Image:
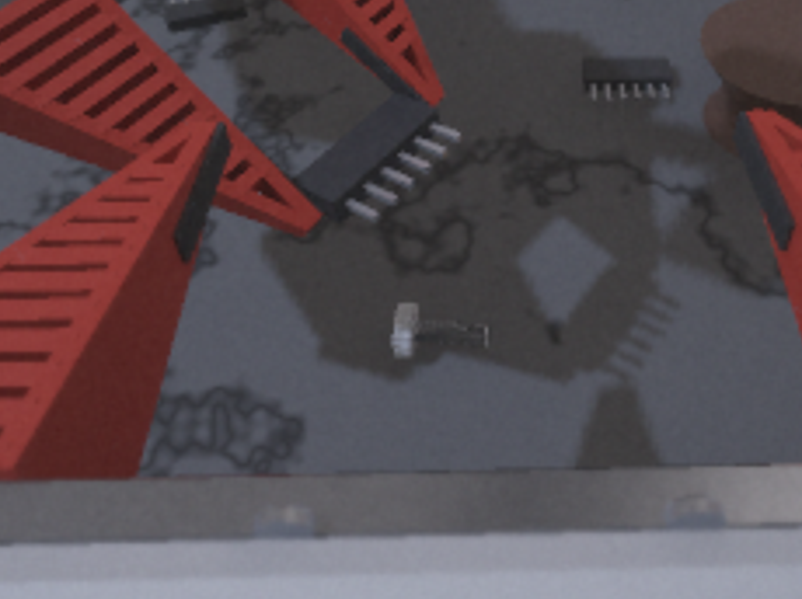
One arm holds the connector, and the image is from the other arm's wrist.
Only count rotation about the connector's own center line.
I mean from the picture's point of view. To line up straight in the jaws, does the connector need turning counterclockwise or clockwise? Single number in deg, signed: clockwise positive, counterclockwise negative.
-4
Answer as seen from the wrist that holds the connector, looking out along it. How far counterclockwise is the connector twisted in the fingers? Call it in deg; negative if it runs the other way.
4
